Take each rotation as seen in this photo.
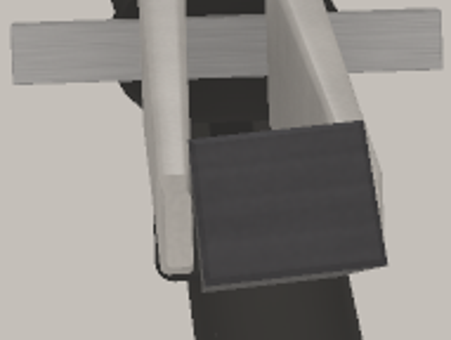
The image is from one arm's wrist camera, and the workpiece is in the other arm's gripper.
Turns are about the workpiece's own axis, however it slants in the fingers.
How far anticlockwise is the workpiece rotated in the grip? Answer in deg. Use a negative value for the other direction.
+4

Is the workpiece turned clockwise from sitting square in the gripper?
no
